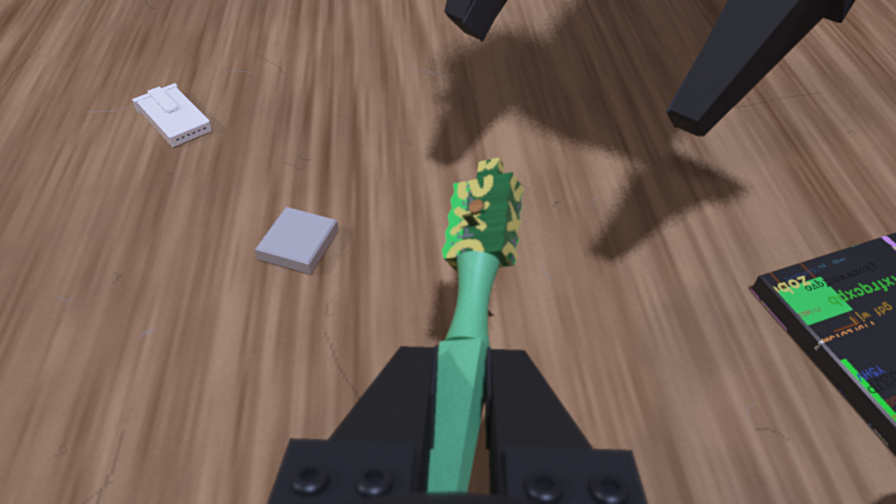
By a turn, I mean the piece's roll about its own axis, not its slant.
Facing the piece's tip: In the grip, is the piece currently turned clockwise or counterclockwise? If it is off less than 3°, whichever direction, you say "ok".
clockwise
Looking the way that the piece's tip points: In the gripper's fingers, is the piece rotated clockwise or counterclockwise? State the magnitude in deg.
28° counterclockwise
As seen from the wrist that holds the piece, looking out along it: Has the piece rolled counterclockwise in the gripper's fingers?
yes
